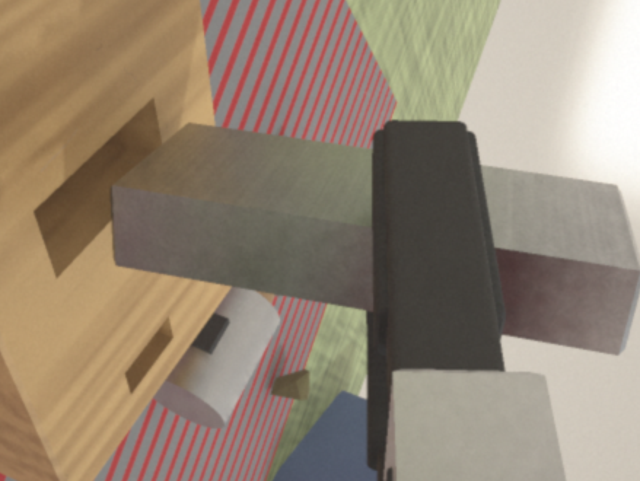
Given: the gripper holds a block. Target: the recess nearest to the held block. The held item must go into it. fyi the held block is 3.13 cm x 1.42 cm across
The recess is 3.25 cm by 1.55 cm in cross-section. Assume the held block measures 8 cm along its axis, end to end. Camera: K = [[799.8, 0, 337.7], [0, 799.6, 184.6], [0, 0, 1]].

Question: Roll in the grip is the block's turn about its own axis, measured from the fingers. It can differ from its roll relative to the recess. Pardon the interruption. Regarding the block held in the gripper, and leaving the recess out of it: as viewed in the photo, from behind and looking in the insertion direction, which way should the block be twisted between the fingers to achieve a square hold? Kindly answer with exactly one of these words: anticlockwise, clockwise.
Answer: anticlockwise
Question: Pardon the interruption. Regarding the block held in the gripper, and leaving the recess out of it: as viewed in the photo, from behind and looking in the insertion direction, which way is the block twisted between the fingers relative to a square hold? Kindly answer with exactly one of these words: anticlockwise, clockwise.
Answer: clockwise
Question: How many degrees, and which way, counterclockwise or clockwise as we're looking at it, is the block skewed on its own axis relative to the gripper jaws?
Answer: 18 degrees clockwise
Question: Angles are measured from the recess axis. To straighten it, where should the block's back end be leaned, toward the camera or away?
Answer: It should be leaned toward the camera.
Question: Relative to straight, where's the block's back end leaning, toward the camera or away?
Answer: It's leaning away from the camera.
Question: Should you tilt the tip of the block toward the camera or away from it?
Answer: away
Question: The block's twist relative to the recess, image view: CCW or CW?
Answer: CW
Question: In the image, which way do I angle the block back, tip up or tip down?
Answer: Tip up
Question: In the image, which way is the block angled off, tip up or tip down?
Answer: Tip down
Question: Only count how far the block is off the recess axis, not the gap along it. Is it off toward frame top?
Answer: Yes
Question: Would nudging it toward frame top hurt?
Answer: Yes
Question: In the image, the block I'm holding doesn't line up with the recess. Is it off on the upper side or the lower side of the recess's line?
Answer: upper
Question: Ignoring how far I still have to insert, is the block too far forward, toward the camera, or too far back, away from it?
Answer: It's too far back.
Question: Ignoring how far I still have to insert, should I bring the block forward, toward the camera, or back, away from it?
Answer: I should bring it forward.
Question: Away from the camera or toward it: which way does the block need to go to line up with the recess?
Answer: toward
